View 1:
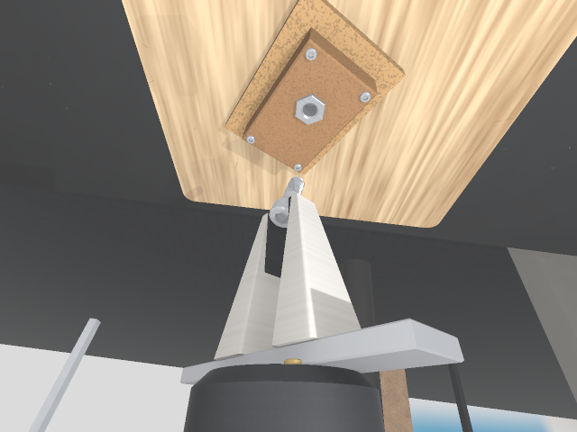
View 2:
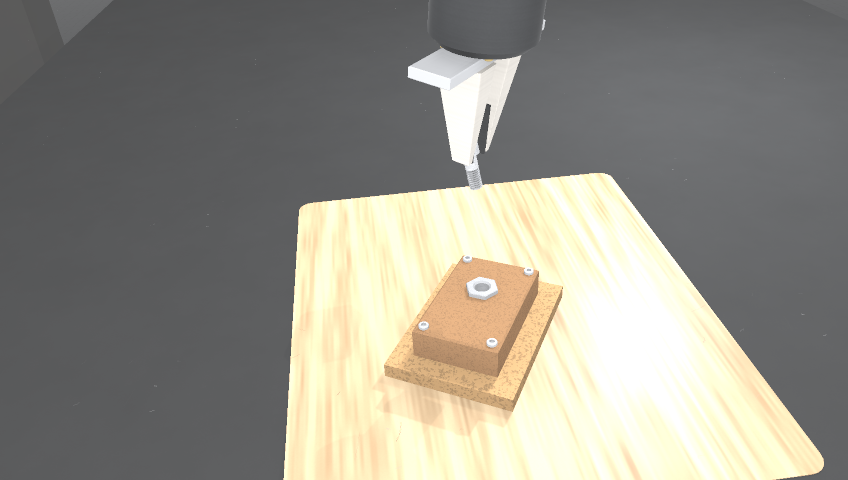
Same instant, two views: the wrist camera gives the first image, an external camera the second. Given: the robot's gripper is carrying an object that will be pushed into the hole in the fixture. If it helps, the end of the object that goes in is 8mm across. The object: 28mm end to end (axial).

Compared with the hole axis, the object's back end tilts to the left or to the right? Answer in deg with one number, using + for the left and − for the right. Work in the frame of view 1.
10

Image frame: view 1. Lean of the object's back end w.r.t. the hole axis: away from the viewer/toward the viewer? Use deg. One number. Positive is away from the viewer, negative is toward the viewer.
-8

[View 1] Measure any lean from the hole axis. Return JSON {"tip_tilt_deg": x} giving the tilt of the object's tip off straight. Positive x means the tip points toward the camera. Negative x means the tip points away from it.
{"tip_tilt_deg": -8}
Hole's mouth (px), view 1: x=309, y=111
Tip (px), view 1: x=297, y=182
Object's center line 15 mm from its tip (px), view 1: x=289, y=200
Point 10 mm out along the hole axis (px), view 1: x=309, y=119
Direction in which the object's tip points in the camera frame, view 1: [0.26, -0.64, 0.72]
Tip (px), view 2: x=476, y=187
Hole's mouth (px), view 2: x=481, y=286
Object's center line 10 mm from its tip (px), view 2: x=472, y=172
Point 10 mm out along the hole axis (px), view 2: x=481, y=273
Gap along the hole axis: 71.6 mm
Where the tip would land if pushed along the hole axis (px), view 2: x=477, y=285
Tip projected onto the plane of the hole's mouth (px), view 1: x=306, y=108

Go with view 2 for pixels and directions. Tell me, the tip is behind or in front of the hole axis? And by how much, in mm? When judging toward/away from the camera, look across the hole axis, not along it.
Behind, 1.2 mm

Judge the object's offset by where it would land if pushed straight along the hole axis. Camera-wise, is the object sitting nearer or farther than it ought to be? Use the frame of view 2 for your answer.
farther

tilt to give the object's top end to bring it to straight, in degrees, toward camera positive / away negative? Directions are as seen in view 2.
+6°
